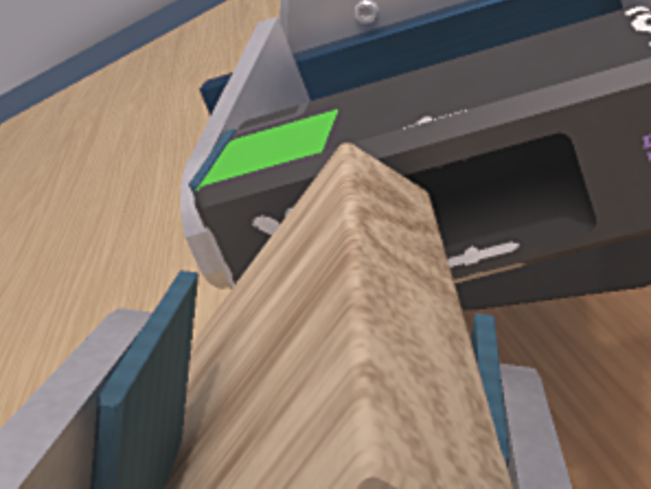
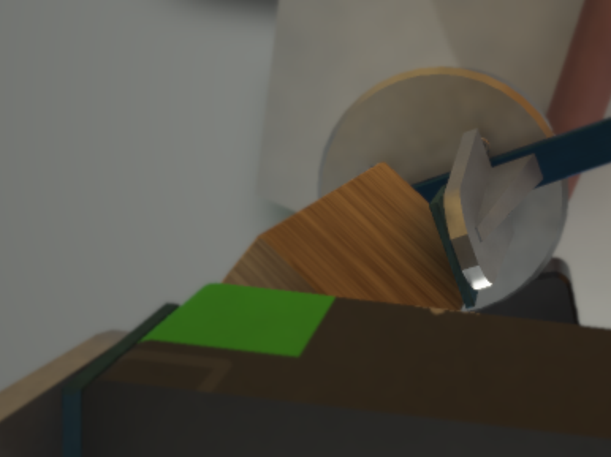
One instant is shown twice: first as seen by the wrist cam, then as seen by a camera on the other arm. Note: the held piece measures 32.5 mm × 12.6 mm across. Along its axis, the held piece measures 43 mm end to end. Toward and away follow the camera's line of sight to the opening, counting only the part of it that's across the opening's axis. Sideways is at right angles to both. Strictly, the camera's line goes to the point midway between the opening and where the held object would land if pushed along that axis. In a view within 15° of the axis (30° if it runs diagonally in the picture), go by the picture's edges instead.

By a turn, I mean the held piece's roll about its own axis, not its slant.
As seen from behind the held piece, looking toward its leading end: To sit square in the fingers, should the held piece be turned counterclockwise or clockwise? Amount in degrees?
counterclockwise, 29 degrees
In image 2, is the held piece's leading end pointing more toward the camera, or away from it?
toward
